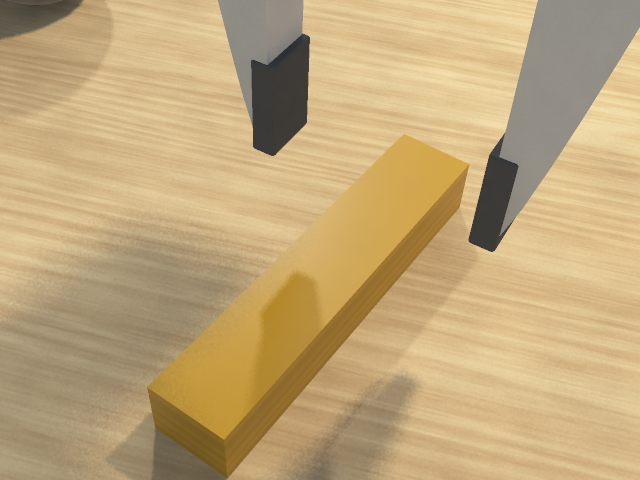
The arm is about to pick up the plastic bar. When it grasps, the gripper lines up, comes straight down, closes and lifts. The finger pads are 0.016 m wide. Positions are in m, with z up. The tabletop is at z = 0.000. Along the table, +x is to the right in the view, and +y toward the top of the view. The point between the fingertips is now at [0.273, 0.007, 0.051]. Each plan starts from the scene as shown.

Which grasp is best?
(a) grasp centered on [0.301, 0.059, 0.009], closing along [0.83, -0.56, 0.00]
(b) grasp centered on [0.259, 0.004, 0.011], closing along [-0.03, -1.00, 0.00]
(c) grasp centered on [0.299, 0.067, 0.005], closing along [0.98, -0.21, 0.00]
(a)

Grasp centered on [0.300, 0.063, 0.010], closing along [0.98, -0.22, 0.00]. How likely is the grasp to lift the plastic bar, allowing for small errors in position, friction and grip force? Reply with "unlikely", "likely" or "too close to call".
unlikely

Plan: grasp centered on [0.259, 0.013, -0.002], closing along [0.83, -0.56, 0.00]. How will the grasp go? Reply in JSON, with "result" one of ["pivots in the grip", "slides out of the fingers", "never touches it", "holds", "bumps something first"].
{"result": "bumps something first"}

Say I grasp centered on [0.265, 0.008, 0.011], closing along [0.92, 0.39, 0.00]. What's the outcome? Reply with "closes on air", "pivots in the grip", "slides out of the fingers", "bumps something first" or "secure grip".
bumps something first
